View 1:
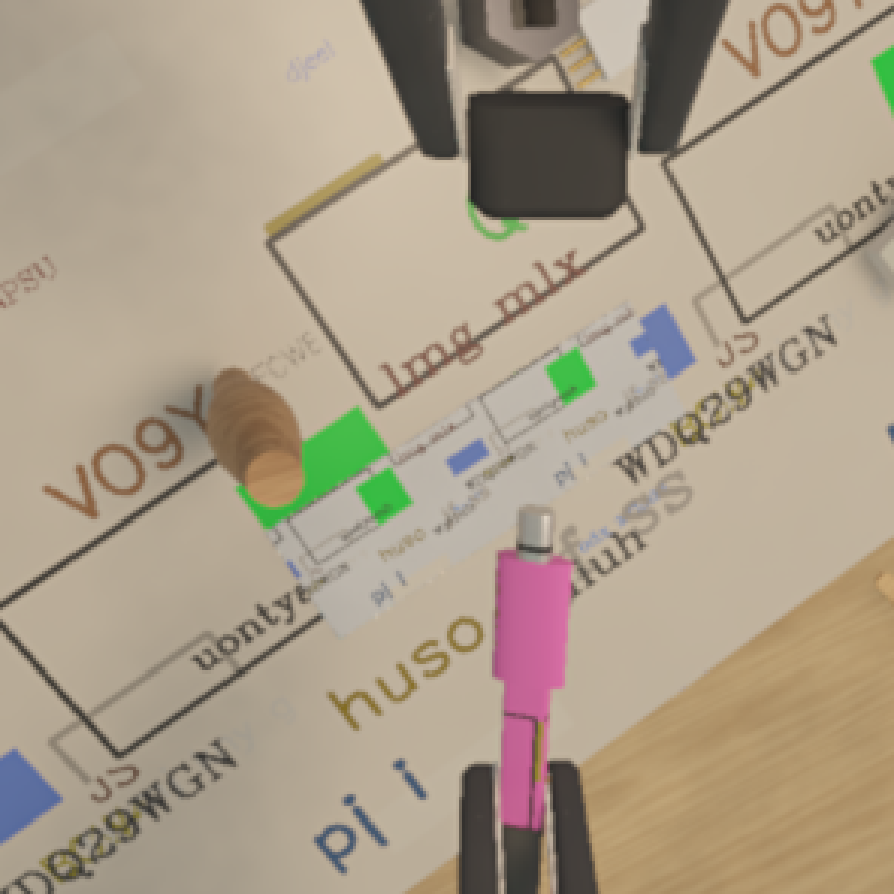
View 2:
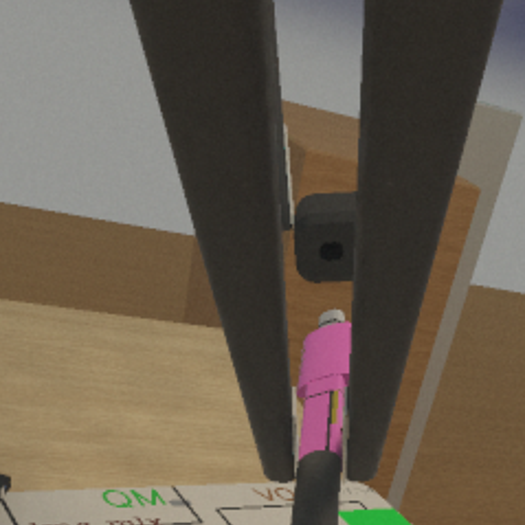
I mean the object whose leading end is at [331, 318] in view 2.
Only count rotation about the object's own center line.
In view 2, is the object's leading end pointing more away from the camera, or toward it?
Away
